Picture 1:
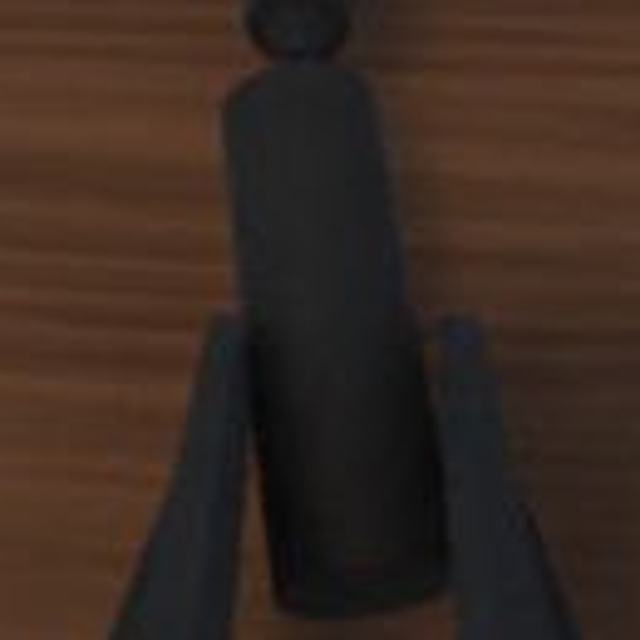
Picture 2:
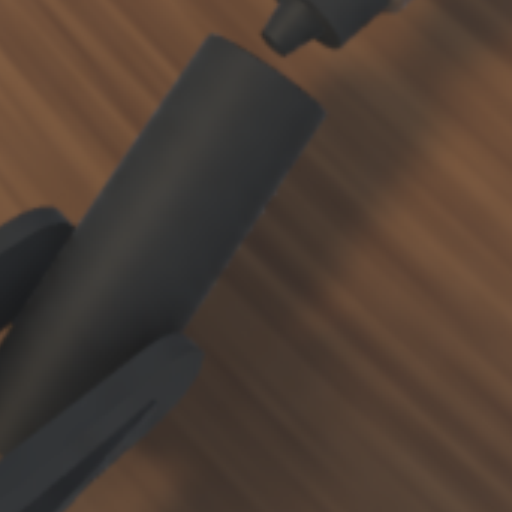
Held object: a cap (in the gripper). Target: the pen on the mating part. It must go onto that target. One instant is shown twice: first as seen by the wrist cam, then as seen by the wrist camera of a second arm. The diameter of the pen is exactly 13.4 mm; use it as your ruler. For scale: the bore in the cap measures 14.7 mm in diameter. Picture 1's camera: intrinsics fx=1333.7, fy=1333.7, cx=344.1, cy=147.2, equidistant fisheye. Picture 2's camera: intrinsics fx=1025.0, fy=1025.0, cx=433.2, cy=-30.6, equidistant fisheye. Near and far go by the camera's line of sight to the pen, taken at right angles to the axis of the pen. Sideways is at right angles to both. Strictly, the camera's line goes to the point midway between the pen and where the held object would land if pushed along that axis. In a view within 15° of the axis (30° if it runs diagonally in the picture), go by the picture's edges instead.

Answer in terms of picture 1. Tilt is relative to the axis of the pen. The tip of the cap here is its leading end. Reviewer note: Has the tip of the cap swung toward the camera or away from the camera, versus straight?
The tip has swung 7° toward the camera.
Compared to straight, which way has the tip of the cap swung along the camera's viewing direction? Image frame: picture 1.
Toward the camera
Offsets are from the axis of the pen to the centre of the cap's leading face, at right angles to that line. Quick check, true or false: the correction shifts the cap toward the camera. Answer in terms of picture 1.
True
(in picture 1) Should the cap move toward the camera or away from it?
toward
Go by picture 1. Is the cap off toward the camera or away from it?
away
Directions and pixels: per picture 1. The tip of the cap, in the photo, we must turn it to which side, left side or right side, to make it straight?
right
